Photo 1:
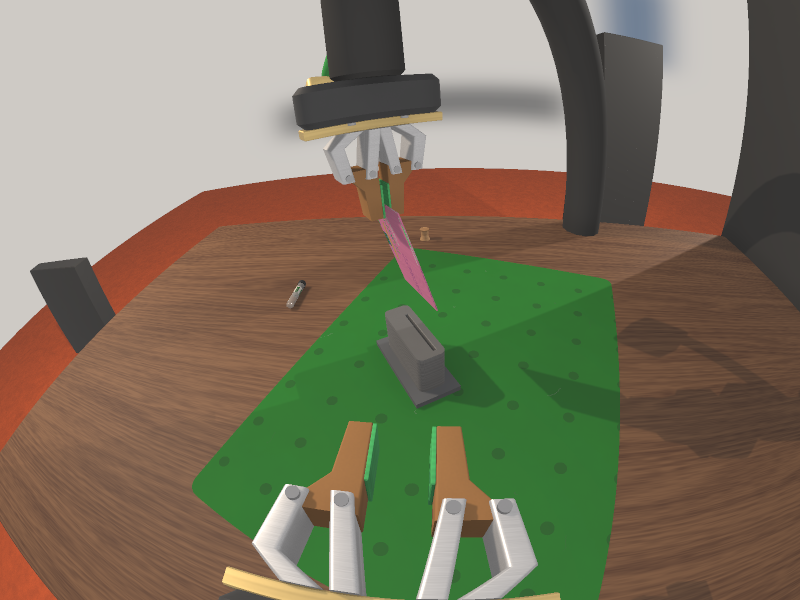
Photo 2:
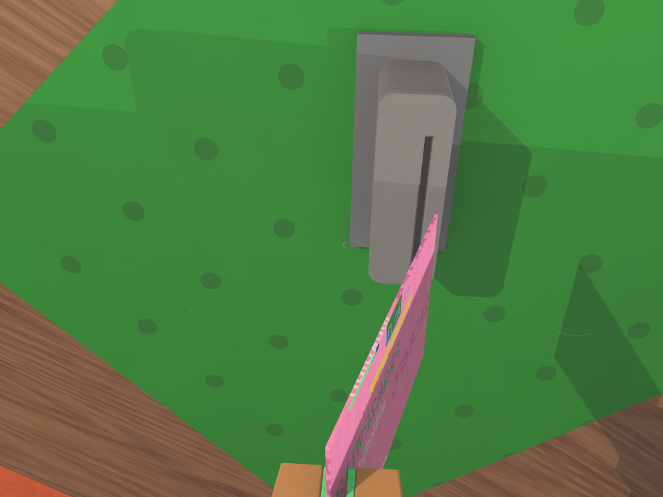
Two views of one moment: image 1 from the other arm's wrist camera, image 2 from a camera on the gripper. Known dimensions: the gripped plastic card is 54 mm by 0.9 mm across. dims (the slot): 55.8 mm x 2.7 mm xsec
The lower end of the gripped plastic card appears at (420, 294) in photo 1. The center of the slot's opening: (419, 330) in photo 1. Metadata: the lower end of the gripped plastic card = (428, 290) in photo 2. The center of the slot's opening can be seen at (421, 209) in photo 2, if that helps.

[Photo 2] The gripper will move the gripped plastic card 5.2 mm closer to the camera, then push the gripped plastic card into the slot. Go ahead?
Not yet. Swing the gripped plastic card's tail end 16.1° right and 3.1° farther from the camera, pivoting on its leading end. Then make that move, and slide it straight in.
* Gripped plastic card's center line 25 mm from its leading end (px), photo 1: (410, 270)
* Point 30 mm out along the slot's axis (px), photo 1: (417, 303)
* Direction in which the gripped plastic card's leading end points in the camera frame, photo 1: [0.34, 0.70, 0.63]
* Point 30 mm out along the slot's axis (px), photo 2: (425, 254)
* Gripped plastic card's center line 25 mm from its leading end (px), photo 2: (408, 341)
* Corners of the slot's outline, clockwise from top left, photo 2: (425, 137), (433, 137), (417, 271), (410, 271)
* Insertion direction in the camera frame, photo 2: [0.08, -0.54, 0.83]
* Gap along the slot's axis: 42.2 mm
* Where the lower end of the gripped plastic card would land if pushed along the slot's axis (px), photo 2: (421, 221)
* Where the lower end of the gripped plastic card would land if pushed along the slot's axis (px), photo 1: (422, 333)
